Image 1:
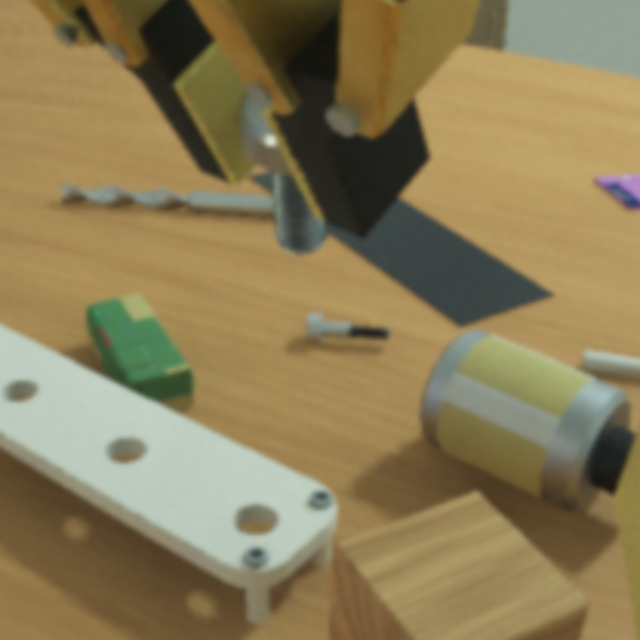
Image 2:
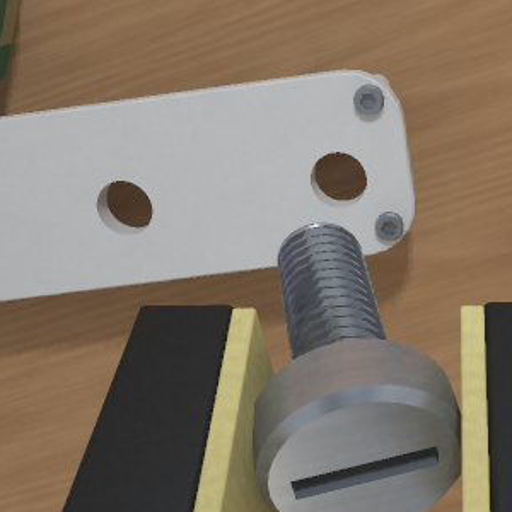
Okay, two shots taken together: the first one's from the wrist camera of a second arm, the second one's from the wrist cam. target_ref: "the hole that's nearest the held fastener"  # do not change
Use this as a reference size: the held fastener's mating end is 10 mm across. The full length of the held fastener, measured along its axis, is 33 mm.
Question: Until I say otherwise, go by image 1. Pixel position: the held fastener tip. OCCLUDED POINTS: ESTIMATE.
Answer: [301, 236]
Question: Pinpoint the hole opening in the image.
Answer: [256, 519]
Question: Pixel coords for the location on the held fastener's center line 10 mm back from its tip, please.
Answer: [299, 200]
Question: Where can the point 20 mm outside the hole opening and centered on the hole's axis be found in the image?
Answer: [254, 450]
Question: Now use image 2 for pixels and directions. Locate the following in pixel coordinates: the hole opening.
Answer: [338, 180]
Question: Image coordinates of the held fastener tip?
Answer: [319, 256]
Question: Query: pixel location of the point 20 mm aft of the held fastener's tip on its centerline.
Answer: [344, 372]
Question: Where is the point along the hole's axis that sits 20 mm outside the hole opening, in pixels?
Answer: [324, 206]
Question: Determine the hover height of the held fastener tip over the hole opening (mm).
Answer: 70.9
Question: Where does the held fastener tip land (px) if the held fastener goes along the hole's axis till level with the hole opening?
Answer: [372, 142]
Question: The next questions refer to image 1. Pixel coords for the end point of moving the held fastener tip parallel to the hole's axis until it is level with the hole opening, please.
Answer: [298, 518]
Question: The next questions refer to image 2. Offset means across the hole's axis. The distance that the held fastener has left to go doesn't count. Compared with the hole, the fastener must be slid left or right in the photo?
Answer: Left
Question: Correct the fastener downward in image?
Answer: Yes
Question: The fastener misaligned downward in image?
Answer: No
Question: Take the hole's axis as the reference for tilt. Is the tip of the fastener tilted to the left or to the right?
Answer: The tip is tilted to the left.
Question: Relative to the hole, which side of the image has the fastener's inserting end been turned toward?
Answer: Left
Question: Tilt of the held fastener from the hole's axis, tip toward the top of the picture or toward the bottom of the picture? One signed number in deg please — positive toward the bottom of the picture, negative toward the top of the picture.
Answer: -18
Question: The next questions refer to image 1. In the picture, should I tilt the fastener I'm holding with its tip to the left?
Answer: Yes
